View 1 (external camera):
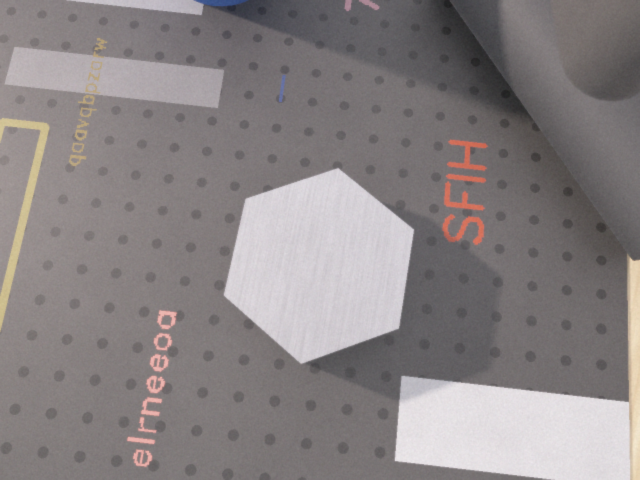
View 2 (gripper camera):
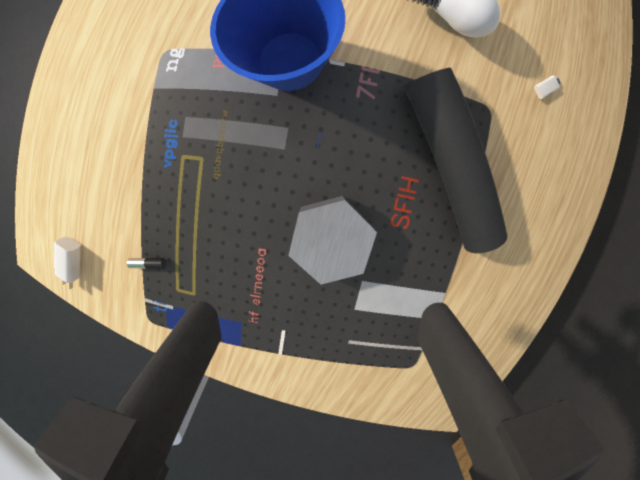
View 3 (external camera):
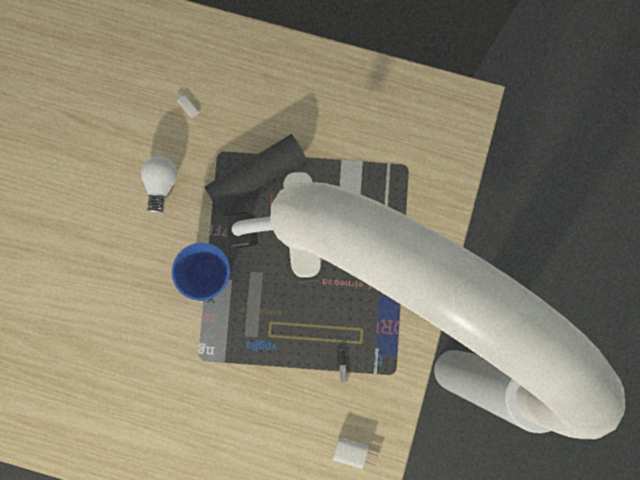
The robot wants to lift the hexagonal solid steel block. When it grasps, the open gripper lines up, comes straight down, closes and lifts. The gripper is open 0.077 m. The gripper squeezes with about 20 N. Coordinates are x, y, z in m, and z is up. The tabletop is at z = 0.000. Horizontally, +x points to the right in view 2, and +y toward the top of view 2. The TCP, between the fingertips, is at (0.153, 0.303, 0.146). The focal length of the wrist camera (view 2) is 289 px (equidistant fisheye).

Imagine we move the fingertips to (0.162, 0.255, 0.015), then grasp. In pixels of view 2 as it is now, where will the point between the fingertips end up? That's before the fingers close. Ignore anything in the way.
(330, 286)

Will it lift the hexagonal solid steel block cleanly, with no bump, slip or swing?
No

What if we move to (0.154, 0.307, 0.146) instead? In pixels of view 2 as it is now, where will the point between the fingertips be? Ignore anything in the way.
(323, 318)

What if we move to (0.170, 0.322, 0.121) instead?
(360, 255)
